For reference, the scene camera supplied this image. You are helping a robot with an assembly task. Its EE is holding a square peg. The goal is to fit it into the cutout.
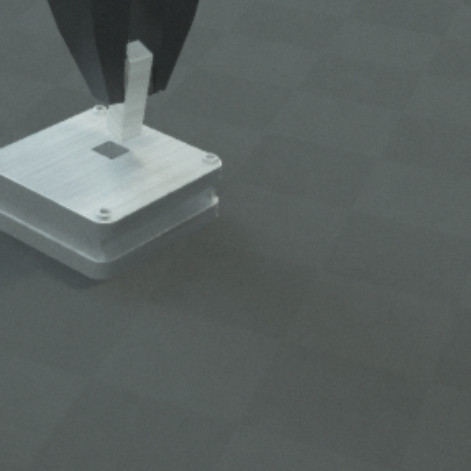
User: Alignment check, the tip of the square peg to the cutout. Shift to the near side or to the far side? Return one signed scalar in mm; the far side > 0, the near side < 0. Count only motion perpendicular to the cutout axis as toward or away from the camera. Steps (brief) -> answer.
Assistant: Tip at [123, 132], cutout at [110, 149]
Gap along the axis ≈ 7.9 mm
Pushed straight in, it lands at [122, 148]
Its miss has a component of 2.0 px to the far side
Scale that way ≈ 1.06 px/mm
Offset = 2.0 / 1.06 = 1.9 mm
Final answer: -1.9
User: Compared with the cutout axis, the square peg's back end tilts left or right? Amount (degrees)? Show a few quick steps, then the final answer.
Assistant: Tip at [123, 132]
30 mm back along its center line: [131, 78]
If it were straight, that would be at [127, 68]
The difference has a component of 4.2 px right
At about 2.37 px/mm, that's 4.2 / 2.37 = 1.8 mm
Its back end leans asin(1.8 / 30) = 3° that way, so its tip points left
Final answer: 3° right
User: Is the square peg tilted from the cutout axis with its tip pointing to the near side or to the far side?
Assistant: Far side
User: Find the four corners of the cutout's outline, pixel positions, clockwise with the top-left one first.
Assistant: [89, 149], [109, 140], [131, 150], [112, 159]
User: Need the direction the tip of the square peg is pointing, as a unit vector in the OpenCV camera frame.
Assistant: [-0.08, 0.83, 0.55]
